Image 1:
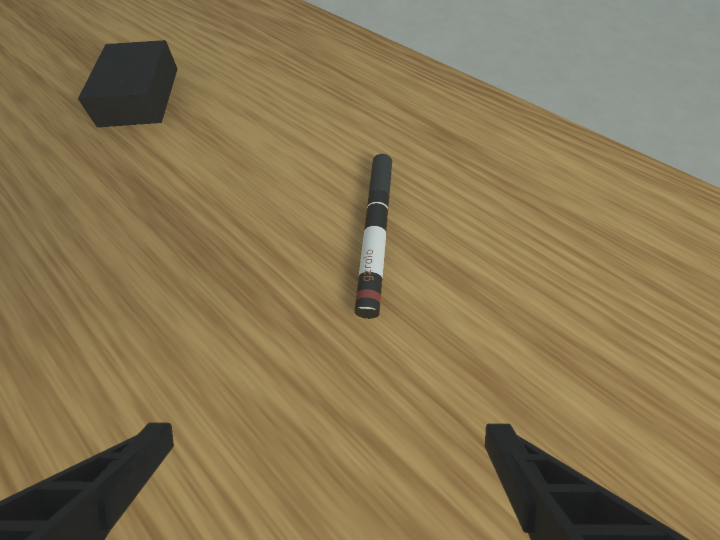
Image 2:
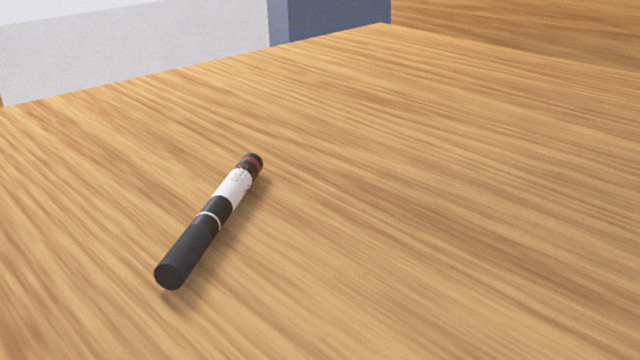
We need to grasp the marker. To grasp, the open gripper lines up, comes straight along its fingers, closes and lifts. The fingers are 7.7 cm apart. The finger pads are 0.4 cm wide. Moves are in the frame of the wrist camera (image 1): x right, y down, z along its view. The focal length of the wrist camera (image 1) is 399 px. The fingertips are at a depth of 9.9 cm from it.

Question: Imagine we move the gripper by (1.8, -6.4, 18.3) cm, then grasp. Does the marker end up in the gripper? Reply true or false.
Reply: true

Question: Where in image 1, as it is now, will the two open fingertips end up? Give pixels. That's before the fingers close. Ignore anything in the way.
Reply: (319, 236) and (429, 236)

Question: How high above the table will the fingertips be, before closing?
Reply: 1.1 cm
